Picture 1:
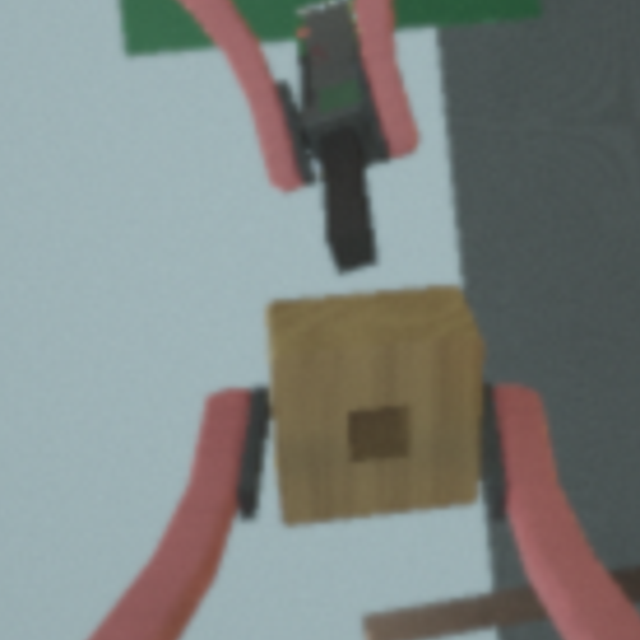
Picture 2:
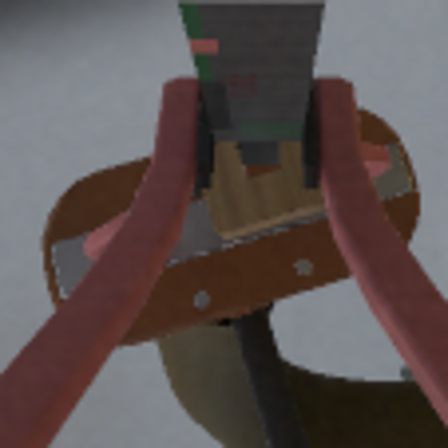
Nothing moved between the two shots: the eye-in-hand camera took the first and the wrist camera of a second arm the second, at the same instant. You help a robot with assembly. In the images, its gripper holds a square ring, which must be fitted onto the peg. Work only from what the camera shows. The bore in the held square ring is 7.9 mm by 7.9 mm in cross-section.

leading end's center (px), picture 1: [364, 374]
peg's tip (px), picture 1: [352, 252]
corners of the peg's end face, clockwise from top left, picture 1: [325, 240], [366, 227], [379, 263], [338, 276]
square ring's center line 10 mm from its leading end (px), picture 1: [376, 419]
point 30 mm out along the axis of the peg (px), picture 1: [364, 366]
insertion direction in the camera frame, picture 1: [-0.07, -0.43, 0.90]
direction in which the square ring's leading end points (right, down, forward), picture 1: [-0.16, -0.40, 0.90]
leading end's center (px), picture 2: [258, 156]
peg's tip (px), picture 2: [260, 146]
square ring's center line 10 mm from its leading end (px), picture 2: [262, 163]
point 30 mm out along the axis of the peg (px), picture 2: [261, 171]
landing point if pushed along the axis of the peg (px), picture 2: [256, 131]
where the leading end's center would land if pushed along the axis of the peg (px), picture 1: [354, 267]
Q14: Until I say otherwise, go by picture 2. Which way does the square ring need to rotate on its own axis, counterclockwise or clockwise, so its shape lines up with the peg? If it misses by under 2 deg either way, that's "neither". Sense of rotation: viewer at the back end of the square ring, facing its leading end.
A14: counterclockwise
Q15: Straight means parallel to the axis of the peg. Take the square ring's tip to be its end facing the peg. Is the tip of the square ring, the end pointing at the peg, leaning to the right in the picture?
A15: No
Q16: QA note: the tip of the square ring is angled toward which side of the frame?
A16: Left
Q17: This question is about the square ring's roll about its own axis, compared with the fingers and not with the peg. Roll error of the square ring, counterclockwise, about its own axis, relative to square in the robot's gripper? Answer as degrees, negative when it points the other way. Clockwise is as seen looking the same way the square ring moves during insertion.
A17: 0
